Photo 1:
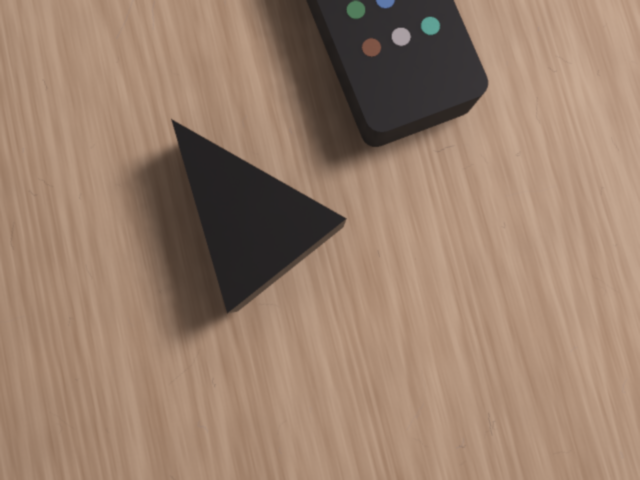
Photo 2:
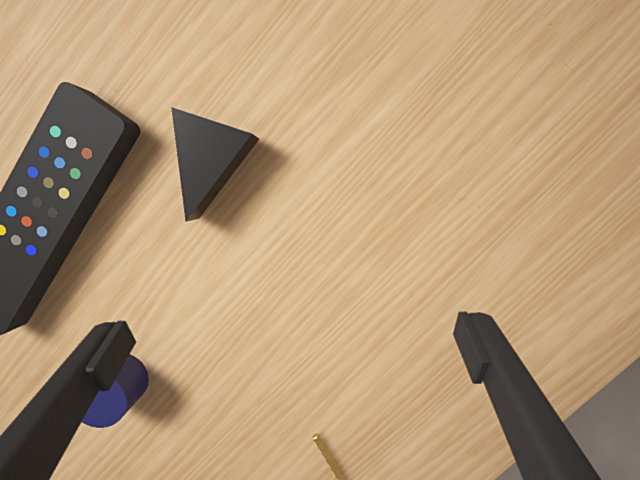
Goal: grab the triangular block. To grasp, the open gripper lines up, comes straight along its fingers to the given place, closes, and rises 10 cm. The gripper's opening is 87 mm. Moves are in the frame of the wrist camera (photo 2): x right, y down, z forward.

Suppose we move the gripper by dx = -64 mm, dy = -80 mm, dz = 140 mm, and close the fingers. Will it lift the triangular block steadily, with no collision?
Yes

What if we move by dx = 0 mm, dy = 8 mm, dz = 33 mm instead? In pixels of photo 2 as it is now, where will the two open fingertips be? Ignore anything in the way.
(181, 329) and (418, 323)

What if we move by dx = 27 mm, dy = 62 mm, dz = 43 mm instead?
(259, 455) and (479, 452)
